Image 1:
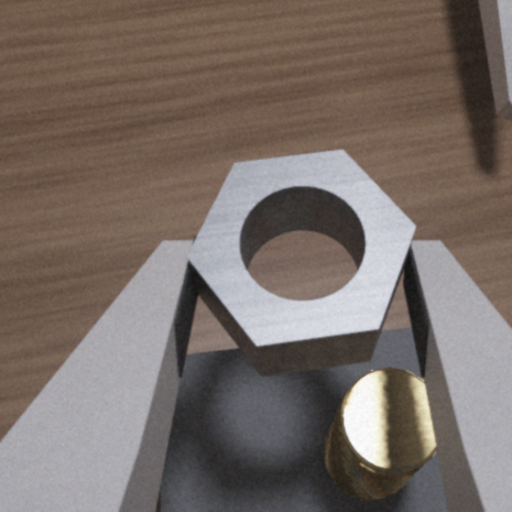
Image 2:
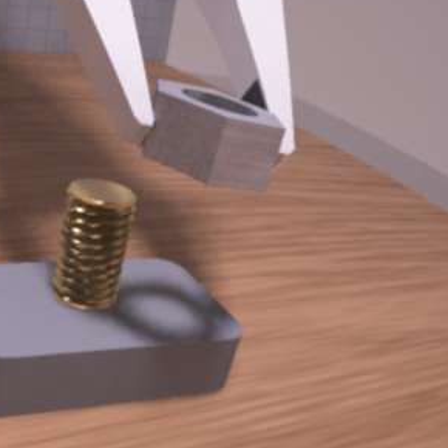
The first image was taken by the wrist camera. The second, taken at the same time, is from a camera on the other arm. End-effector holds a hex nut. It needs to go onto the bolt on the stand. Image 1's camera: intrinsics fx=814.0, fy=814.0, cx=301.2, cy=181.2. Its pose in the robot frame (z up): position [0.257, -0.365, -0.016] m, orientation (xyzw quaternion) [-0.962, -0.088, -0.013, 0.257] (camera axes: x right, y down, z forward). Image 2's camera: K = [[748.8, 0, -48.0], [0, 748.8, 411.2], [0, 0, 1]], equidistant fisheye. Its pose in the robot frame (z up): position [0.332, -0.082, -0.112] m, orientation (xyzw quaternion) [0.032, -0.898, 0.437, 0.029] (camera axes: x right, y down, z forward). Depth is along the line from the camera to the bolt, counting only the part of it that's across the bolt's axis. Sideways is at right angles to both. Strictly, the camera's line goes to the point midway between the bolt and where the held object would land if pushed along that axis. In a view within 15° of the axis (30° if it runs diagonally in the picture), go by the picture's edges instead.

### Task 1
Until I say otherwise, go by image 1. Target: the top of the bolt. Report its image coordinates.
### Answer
[392, 418]

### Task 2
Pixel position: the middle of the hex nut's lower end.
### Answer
[302, 281]

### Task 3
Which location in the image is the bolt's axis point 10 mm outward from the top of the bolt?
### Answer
[400, 406]

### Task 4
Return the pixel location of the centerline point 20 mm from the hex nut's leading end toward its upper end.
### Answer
[302, 242]

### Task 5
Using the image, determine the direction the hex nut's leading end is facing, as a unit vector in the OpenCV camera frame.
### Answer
[0.00, 0.49, 0.87]

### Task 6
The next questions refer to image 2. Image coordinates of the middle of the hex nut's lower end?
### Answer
[202, 163]

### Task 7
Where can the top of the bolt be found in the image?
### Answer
[103, 190]

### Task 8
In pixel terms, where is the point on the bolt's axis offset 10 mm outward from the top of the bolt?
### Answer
[108, 162]

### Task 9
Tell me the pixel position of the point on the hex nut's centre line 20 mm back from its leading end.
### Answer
[219, 103]

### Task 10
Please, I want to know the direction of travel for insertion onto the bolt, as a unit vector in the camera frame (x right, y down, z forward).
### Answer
[-0.08, 0.78, 0.62]

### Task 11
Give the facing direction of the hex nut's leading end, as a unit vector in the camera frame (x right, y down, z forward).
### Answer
[-0.15, 0.79, 0.60]

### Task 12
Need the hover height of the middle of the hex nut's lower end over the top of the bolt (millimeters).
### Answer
20.5 mm

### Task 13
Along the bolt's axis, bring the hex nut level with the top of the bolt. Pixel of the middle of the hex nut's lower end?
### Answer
[188, 223]

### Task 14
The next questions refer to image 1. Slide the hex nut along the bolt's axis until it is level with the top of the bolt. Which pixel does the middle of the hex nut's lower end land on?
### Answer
[296, 315]

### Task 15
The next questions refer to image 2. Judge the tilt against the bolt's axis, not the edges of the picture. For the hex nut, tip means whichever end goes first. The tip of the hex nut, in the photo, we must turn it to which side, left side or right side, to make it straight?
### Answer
right

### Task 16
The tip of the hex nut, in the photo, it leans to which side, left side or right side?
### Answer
left

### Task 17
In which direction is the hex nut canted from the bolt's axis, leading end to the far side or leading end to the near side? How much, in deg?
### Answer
Near side, 2°

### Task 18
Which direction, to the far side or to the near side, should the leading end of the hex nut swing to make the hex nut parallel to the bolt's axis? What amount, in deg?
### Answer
Far side, 2°

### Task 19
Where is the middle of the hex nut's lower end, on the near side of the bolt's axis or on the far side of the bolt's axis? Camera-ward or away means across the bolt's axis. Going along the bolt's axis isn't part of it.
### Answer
Near side

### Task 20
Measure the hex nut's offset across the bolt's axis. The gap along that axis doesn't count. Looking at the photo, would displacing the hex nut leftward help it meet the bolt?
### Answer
Yes

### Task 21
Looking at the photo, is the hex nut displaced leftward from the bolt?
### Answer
No

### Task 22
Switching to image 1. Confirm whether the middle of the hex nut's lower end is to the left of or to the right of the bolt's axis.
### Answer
Left

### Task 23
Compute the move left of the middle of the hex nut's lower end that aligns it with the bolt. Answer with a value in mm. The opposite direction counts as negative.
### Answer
-28.8
